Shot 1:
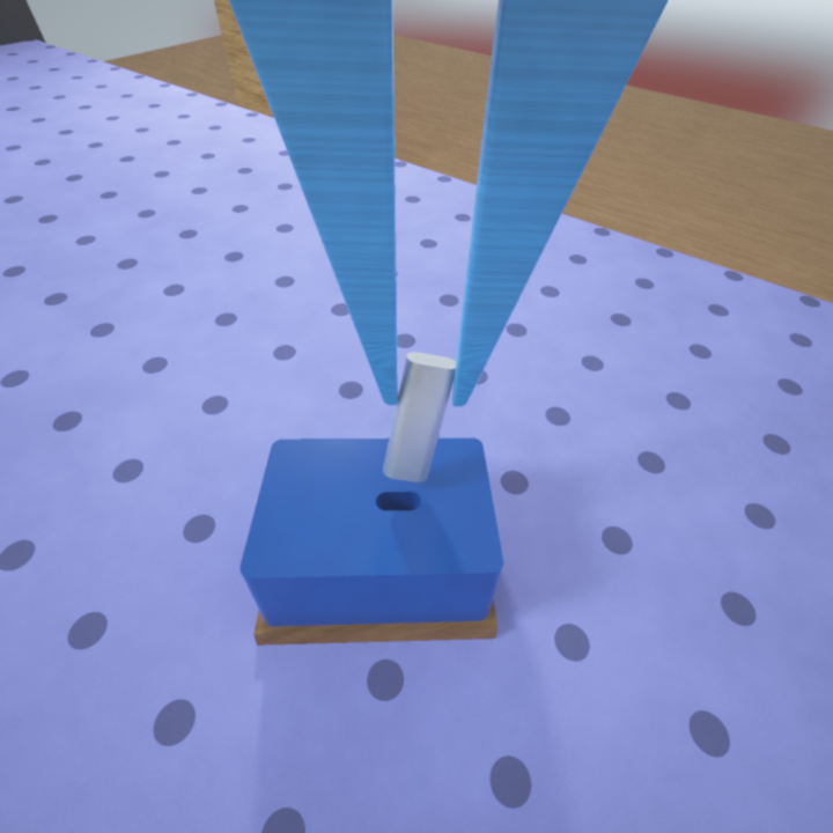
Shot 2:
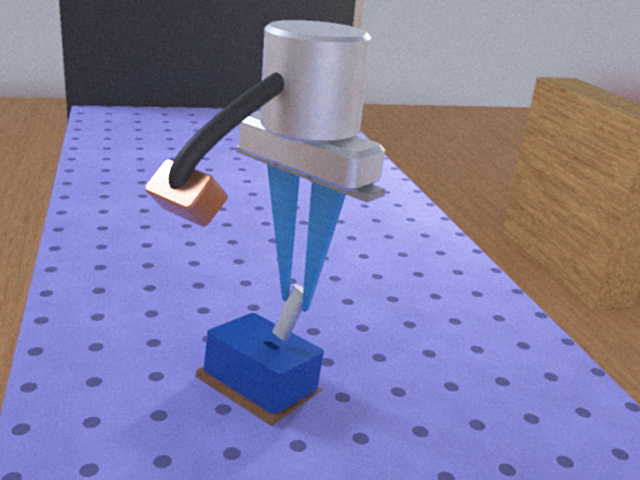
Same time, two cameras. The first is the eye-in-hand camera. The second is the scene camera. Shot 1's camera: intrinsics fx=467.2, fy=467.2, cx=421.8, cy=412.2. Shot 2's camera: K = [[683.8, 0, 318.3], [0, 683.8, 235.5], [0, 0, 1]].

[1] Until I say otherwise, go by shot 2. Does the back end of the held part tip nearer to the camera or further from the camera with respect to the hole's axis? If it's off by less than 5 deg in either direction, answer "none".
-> none

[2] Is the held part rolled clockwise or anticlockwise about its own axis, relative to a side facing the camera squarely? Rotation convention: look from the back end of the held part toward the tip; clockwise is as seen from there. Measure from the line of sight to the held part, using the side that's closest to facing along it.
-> Clockwise

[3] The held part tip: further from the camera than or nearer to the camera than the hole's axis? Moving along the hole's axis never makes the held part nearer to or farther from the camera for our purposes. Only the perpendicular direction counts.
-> Further

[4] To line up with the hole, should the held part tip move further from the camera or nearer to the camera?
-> Nearer

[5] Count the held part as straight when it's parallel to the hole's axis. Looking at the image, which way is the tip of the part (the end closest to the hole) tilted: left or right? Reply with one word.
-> left

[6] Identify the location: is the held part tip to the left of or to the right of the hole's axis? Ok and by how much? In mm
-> 6 mm right

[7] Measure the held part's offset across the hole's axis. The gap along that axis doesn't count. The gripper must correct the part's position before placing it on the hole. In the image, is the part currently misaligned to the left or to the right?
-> To the right
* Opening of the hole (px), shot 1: x=398, y=501
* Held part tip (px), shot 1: x=405, y=473
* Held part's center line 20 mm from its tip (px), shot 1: x=416, y=428
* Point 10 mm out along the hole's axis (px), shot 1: x=398, y=484
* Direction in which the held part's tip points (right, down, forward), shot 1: [-0.20, 0.83, 0.51]
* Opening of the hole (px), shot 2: x=271, y=345
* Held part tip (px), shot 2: x=280, y=335
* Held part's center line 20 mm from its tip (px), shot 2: x=289, y=315
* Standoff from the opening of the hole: 8 mm
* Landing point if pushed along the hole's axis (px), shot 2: x=278, y=344
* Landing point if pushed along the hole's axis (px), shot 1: x=405, y=487

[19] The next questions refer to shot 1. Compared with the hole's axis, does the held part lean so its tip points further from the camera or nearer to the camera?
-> Nearer

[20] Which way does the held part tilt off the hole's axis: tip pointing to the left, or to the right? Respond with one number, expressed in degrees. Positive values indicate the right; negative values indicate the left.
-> -10

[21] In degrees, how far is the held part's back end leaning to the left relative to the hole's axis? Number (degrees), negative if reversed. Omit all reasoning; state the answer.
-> -10
